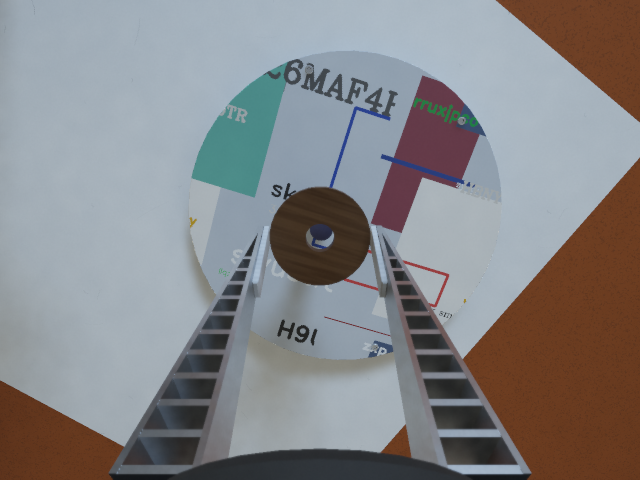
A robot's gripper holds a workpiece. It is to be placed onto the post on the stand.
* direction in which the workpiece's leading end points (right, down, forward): [0.00, -0.24, 0.97]
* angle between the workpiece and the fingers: 22 deg
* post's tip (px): [321, 229]
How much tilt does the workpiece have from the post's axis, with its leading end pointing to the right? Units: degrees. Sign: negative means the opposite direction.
0
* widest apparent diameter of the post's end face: 23 px
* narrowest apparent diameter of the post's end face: 22 px
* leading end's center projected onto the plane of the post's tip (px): [320, 228]
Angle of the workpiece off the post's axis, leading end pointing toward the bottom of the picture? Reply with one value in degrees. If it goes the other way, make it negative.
0
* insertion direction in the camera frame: [0.00, -0.24, 0.97]
